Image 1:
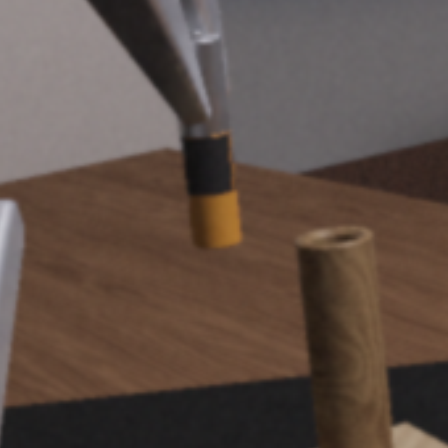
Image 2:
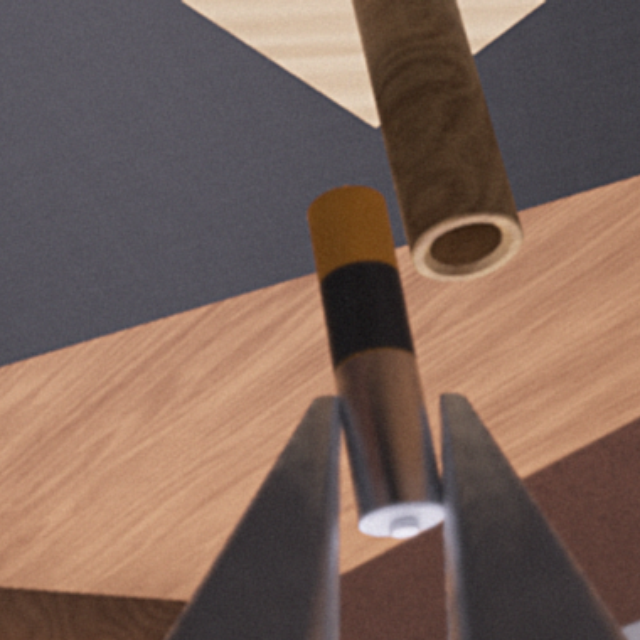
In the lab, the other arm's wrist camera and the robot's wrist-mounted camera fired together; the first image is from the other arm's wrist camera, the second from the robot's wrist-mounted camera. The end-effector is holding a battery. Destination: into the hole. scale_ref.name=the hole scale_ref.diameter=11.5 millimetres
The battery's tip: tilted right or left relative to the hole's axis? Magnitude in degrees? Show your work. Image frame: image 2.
Tip at (346, 207)
30 mm back along its center line: (383, 413)
If it were straight, that would be at (388, 409)
The difference has a component of 5.7 px left
At about 8.28 px/mm, that's 5.7 / 8.28 = 0.7 mm
Its back end leans asin(0.7 / 30) = 1° that way, so its tip points right
Answer: Right, 1°
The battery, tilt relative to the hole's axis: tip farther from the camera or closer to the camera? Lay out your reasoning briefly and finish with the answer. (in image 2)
Tip at (346, 207)
30 mm back along its center line: (383, 413)
If it were straight, that would be at (388, 409)
The difference has a component of 3.1 px farther from the camera
At about 3.64 px/mm, that's 3.1 / 3.64 = 0.9 mm
Its back end leans asin(0.9 / 30) = 2° that way, so its tip points closer to the camera
Answer: Closer
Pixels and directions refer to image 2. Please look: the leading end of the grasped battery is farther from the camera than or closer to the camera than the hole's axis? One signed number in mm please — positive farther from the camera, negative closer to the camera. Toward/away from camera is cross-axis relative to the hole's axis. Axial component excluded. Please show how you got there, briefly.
Image 2: tip at (346, 207), hole at (467, 250)
Image 1: tip at (216, 243), hole at (333, 236)
Let g be the gap along the axis, d the offset away from image 2's camera, and s the offset to the right in image 2
s ≈ -15.3 mm
In image 2 it looks -9.6 mm out along the axis: 0.84 g + 0.54 d + 0.03 s = -9.6
In image 1 it looks -25.0 mm across the axis (right is positive): 1.0 d + 0.09 s = -25.0
Solving: g = 4.3 mm, d = -23.6 mm
Answer: -23.6
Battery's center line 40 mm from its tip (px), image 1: (197, 56)
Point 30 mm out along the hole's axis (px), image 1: (319, 103)
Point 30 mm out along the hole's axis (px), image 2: (513, 425)
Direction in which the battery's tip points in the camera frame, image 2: [-0.16, -0.91, 0.37]
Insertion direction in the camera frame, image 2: [-0.18, -0.90, 0.40]
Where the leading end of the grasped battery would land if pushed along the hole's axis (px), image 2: (340, 180)
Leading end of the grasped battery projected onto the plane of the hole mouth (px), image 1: (219, 263)
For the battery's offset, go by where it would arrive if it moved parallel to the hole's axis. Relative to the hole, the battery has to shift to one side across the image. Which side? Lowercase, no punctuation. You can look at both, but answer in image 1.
right
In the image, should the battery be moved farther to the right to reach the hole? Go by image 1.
Yes
